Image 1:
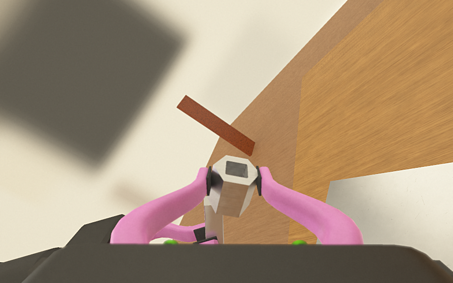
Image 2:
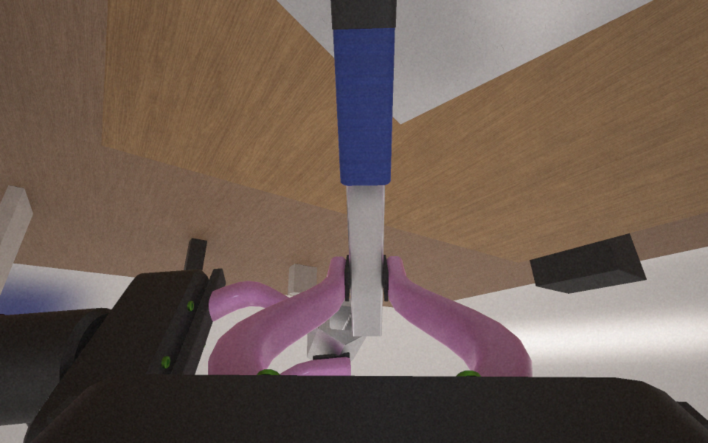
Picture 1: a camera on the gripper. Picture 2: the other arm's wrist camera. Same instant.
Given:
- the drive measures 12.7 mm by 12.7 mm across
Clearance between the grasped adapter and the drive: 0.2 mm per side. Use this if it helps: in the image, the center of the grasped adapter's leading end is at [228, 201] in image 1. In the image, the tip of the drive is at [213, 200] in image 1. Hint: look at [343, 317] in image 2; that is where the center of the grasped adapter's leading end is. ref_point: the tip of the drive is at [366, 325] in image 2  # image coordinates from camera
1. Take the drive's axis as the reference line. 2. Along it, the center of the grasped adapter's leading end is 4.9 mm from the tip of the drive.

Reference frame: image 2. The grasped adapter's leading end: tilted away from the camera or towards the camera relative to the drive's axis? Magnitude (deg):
Towards, 12 deg
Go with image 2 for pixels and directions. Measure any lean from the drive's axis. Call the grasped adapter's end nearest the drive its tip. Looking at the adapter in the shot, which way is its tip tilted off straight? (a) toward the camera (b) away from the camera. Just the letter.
a
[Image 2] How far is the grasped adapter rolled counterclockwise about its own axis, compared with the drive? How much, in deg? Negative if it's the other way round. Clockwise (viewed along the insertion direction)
-8
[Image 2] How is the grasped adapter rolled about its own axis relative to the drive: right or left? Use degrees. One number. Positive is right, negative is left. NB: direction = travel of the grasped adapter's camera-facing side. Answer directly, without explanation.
8
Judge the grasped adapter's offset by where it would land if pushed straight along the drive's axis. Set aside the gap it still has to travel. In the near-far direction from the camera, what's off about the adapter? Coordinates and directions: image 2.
It's too far from the camera.
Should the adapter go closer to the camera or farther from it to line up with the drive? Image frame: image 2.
Closer
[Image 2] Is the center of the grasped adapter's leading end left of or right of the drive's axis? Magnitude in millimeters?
Left, 10.7 mm
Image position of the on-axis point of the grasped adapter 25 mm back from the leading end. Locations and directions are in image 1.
[236, 171]
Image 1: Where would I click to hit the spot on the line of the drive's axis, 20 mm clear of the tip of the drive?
[211, 173]
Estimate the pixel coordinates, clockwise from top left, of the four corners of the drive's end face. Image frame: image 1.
[203, 196], [221, 195], [222, 204], [203, 205]
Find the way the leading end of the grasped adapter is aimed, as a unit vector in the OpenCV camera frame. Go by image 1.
[-0.19, 0.84, 0.51]
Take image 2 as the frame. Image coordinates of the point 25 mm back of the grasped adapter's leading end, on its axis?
[330, 344]
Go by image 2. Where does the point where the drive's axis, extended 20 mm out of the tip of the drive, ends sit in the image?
[367, 355]
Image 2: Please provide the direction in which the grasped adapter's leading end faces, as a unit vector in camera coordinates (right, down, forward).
[0.28, -0.73, -0.63]
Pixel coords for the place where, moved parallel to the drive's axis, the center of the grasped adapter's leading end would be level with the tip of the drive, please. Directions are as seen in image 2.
[342, 309]
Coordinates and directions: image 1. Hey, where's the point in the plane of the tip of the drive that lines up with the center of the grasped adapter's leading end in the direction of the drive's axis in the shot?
[228, 207]
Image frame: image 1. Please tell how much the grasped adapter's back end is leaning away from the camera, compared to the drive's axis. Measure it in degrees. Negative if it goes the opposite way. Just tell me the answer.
-18
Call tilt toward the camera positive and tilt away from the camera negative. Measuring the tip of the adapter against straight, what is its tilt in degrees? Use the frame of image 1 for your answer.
-18°
